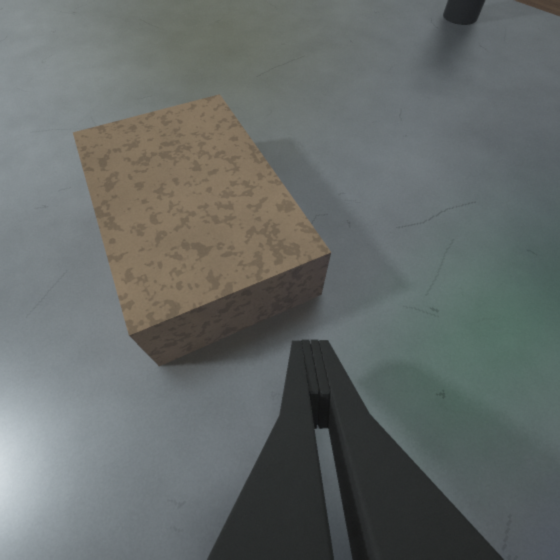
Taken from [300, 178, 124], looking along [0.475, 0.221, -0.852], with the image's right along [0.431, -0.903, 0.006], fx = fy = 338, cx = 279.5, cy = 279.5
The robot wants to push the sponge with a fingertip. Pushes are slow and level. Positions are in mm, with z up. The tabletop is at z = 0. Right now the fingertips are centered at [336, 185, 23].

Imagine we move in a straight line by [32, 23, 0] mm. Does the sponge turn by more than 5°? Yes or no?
Yes

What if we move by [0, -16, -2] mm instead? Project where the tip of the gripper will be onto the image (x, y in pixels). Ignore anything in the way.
[358, 379]
